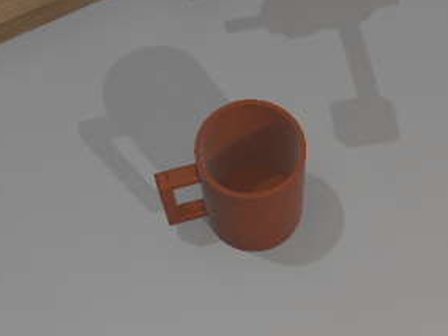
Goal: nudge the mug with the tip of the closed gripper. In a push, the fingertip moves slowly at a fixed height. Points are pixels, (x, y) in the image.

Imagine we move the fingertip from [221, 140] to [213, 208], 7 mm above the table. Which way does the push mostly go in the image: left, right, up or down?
down

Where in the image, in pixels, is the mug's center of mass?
[243, 185]

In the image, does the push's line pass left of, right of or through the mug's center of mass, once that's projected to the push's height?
Left of it

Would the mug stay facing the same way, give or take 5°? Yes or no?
No
